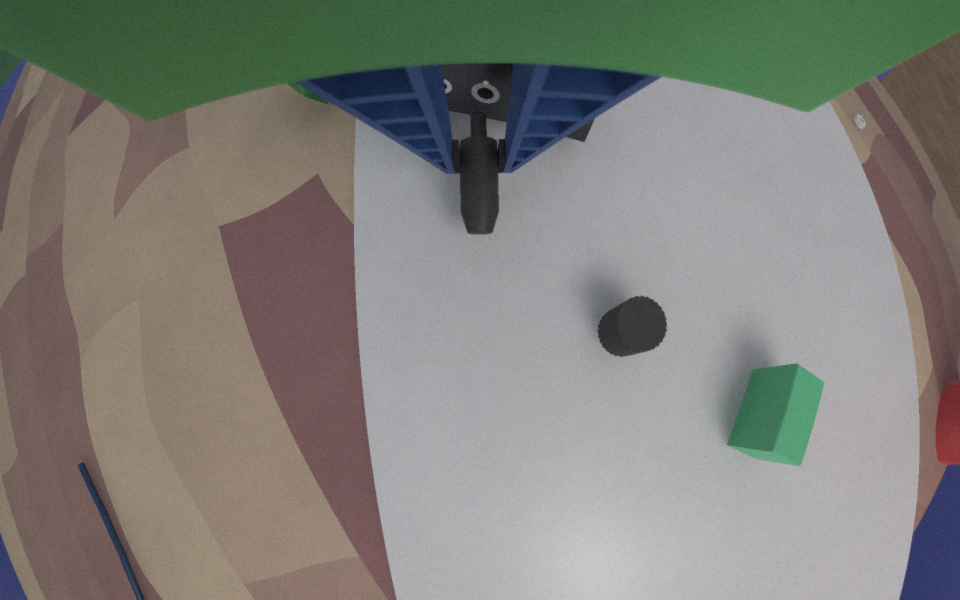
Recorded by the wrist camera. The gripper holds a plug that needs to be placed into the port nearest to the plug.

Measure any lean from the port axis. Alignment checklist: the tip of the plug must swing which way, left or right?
right
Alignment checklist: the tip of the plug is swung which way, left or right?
left
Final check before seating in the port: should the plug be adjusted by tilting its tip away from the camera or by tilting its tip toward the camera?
It should be adjusted by tilting its tip 12° away from the camera.
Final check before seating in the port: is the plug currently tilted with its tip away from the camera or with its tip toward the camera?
It is tilted with its tip 12° toward the camera.
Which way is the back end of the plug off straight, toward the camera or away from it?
Away from the camera, by 12°.
